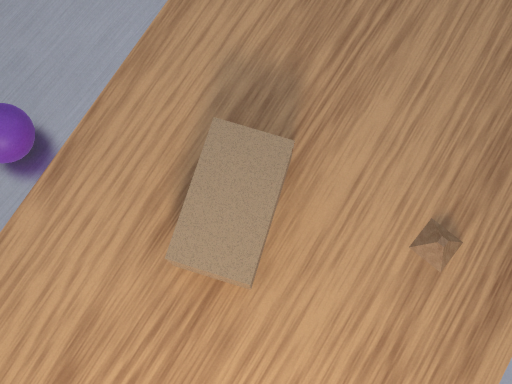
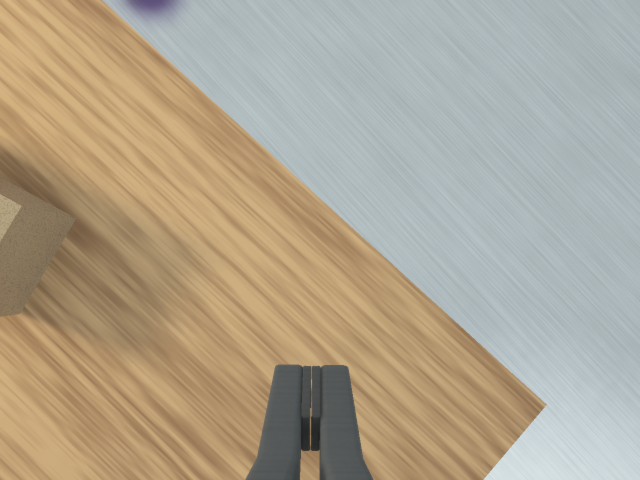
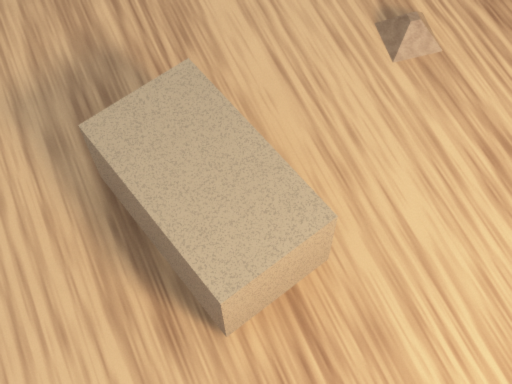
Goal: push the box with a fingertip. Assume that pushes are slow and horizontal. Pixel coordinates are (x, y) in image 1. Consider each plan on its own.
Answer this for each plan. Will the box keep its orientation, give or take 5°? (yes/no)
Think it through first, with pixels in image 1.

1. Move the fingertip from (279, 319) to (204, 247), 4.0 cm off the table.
Center of mass: (232, 205)
Looking along the push, its line passes 4.2 cm left of the center of mass.
Pushing on the left turns it clockwise.
Answer: no

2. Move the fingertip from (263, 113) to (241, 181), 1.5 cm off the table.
Center of mass: (232, 205)
Looking along the push, its line passes 0.1 cm right of the center of mass.
That leaves almost no lever to turn it.
Answer: yes
